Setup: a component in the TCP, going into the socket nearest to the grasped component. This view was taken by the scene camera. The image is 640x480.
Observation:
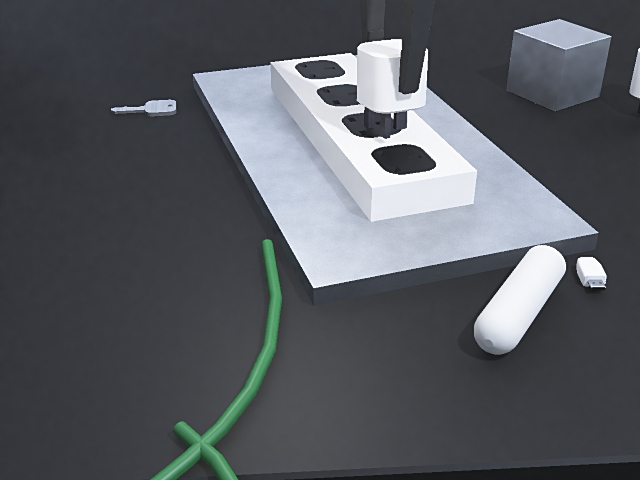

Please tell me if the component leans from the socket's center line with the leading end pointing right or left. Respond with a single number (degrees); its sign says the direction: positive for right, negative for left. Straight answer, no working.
+1
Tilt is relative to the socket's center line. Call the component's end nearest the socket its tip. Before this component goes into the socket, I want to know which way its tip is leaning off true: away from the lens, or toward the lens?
Toward the lens
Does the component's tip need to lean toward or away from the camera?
It needs to lean away from the camera.
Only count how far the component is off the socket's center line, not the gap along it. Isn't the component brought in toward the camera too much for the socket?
Yes
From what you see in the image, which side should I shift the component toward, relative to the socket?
The left
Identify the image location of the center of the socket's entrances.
[371, 124]
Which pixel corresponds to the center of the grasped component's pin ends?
[389, 130]
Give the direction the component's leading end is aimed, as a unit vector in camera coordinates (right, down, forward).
[0.01, 0.90, 0.44]
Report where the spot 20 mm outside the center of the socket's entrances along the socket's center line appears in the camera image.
[372, 95]
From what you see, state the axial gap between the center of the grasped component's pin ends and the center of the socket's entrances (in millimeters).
2.2 mm
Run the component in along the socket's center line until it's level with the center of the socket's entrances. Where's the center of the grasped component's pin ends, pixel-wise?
[389, 133]
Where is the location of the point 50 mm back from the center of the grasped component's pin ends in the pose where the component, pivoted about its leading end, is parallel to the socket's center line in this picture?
[393, 55]
